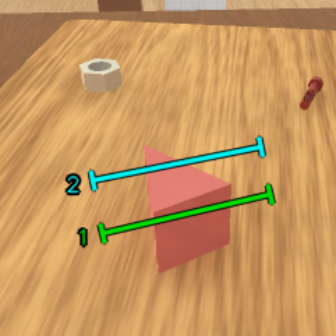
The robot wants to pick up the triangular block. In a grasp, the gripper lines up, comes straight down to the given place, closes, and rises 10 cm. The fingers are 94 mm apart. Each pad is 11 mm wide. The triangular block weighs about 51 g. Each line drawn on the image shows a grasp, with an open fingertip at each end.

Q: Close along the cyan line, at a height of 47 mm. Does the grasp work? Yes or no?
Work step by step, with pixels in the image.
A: Open fingertips: (92, 180) and (260, 146)
Way in: clear.
Between the pads: nothing. They close 5 mm short of it.
Answer: No
